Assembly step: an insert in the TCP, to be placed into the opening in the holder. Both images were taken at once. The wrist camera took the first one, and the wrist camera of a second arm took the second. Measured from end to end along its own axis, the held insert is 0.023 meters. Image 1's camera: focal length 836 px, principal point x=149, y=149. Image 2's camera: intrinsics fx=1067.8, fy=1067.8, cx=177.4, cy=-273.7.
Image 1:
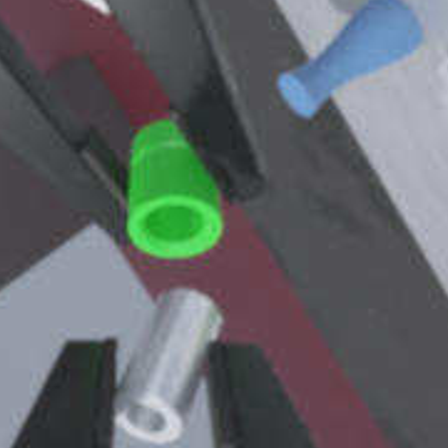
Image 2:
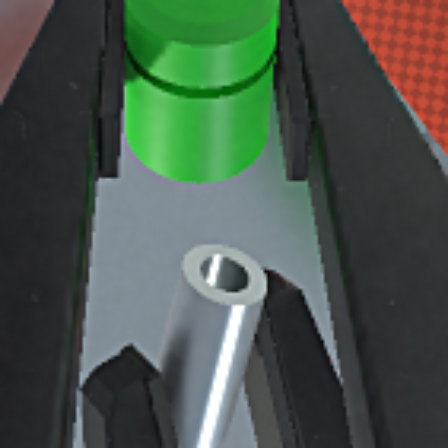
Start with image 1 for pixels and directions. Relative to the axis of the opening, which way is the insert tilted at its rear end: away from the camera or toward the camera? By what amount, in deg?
toward, 9 degrees
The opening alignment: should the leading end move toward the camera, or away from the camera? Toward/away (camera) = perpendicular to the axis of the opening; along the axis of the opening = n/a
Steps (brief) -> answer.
Image 1: leading end at x=188, y=314, opening at x=174, y=227
Image 2: leading end at x=225, y=273, opening at x=196, y=123
Let g be the gap along the axis, d the offset away from image 1's camera, and s the offset to the right in image 1
s ≈ 2.2 mm
In image 1 it looks 15.2 mm out along the axis: 0.76 g + 0.65 d - 0.01 s = 15.2
In image 2 it looks 19.2 mm out along the axis: 0.68 g - 0.62 d - 0.39 s = 19.2
Solving: g = 24.6 mm, d = -5.4 mm
Answer: away
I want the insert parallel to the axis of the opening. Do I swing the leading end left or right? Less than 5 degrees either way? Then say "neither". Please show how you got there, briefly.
Leading end at x=188, y=314
20 mm back along its center line: x=151, y=403
If it were straight, that would be at x=191, y=419
The difference has a component of 39.1 px left
At about 6.28 px/mm, that's 39.1 / 6.28 = 6.2 mm
Its rear end leans asin(6.2 / 20) = 18° that way, so its leading end points right
Answer: left
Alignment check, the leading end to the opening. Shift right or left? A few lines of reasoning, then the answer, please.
Leading end at x=188, y=314, opening at x=174, y=227
Gap along the axis ≈ 24.6 mm
Pushed straight in, it lands at x=185, y=209
Its miss has a component of 11.1 px right
Scale that way ≈ 5.0 px/mm
Offset = 11.1 / 5.0 = 2.2 mm
Answer: left
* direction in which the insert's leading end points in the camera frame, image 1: [0.33, -0.56, 0.76]
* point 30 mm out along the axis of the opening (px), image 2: x=190, y=275
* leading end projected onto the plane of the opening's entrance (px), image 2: x=233, y=146
